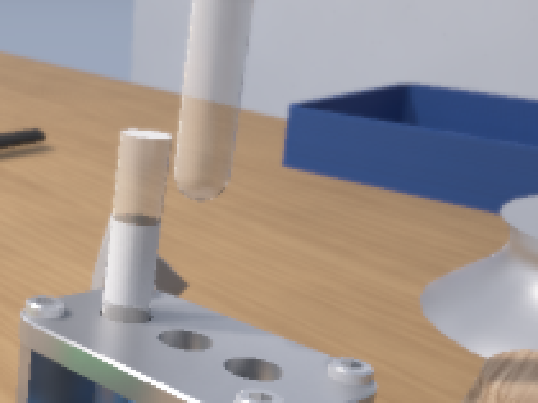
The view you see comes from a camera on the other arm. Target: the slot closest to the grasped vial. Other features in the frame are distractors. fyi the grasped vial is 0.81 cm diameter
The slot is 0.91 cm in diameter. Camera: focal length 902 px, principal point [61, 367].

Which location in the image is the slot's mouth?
[185, 340]

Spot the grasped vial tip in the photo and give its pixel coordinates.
[199, 199]

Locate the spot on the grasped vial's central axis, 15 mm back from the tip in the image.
[211, 94]

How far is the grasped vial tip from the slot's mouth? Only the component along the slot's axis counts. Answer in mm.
23.7 mm

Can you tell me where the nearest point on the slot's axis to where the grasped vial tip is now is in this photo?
[206, 194]

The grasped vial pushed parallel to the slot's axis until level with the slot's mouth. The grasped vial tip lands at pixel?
[178, 349]

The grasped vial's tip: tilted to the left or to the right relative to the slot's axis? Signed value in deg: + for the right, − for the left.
+1

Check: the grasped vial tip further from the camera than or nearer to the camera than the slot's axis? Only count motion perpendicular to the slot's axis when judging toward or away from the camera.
Nearer

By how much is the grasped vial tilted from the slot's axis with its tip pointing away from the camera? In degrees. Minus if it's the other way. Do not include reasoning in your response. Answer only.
+1
